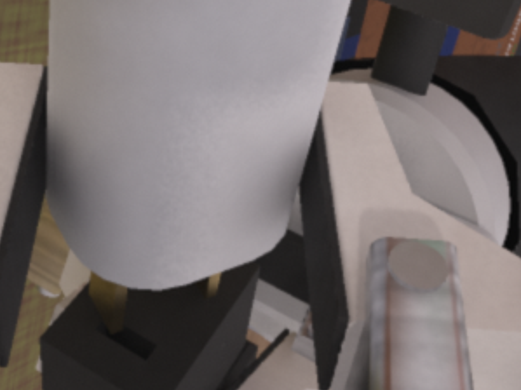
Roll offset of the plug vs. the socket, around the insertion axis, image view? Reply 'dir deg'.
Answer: cw 30

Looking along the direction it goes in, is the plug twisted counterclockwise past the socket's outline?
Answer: No.

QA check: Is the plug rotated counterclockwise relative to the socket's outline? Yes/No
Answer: No

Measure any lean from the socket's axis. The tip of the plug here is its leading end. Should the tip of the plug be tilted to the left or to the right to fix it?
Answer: The tip should be tilted to the right.

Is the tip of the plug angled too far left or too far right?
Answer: Too far left

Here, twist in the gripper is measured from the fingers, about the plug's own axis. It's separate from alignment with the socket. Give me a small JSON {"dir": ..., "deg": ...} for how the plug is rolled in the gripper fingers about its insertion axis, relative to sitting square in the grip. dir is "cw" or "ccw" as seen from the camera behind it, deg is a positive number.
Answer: {"dir": "ccw", "deg": 31}
